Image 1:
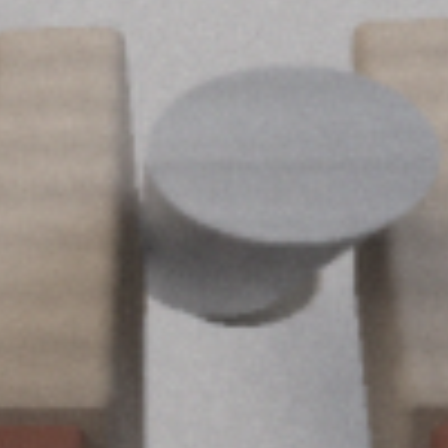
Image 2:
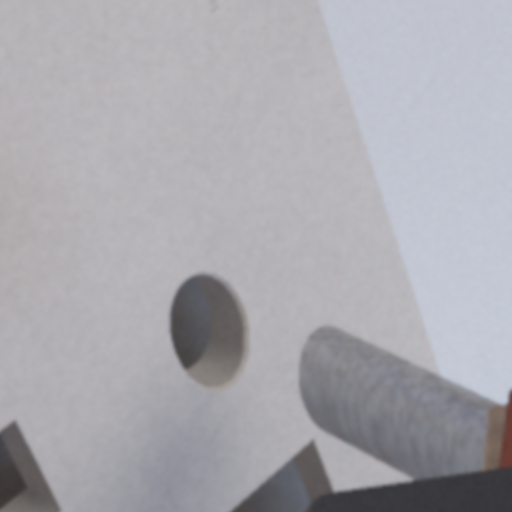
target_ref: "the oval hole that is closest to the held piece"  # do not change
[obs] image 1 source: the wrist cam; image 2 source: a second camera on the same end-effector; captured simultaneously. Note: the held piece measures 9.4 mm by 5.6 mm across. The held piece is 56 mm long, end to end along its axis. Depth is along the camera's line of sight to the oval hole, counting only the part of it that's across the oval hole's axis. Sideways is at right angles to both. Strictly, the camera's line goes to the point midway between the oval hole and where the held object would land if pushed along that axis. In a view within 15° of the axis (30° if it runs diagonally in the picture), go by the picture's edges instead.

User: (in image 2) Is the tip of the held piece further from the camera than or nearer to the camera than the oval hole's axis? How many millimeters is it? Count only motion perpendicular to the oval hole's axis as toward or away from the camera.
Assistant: 1.2 mm nearer
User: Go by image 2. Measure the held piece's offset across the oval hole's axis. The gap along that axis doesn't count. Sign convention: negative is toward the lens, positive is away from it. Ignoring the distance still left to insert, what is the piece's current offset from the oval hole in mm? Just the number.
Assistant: -1.2
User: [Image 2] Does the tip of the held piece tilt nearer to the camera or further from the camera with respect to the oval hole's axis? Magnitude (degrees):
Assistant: 4 degrees nearer
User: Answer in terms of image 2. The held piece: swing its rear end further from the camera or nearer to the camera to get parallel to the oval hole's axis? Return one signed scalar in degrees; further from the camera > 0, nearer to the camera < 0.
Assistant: -4
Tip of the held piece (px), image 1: (214, 265)
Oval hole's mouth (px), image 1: (239, 274)
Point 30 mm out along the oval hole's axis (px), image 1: (235, 249)
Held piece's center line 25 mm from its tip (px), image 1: (238, 230)
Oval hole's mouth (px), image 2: (210, 332)
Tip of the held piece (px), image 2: (331, 380)
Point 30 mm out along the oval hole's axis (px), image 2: (489, 465)
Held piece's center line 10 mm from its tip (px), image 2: (434, 431)
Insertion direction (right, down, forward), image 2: [-0.72, -0.18, 0.68]
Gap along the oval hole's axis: 15.1 mm
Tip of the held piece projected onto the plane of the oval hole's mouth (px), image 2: (203, 320)
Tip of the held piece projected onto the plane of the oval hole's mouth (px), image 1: (218, 276)
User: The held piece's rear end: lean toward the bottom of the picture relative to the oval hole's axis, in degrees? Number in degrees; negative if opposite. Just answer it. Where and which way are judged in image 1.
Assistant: -1
